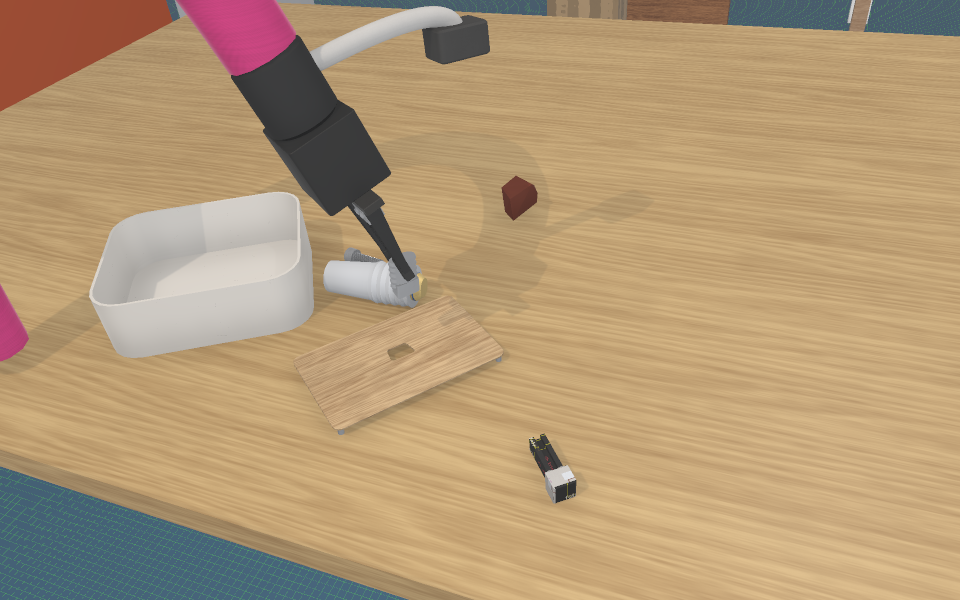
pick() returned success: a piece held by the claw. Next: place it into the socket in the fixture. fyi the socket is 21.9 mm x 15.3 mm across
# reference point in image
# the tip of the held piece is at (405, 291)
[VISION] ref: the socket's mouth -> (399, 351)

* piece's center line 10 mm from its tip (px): (404, 281)
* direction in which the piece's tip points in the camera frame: [0.02, 0.81, 0.59]
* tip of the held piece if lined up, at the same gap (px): (390, 299)
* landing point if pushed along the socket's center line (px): (413, 343)
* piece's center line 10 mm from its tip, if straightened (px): (403, 281)
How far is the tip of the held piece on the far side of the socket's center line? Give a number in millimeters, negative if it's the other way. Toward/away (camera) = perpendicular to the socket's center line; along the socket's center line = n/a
+6.9
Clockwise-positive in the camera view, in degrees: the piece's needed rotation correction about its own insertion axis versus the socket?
6°
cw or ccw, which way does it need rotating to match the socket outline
cw
